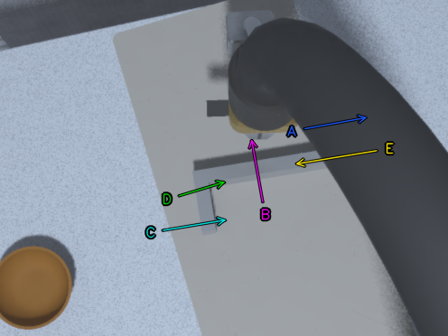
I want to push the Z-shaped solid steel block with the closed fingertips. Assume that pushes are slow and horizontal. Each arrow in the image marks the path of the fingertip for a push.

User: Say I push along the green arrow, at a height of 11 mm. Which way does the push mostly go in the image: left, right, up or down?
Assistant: right

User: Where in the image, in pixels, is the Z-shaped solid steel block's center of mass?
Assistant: (268, 168)

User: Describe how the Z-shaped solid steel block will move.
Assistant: It slides along with almost no turn.
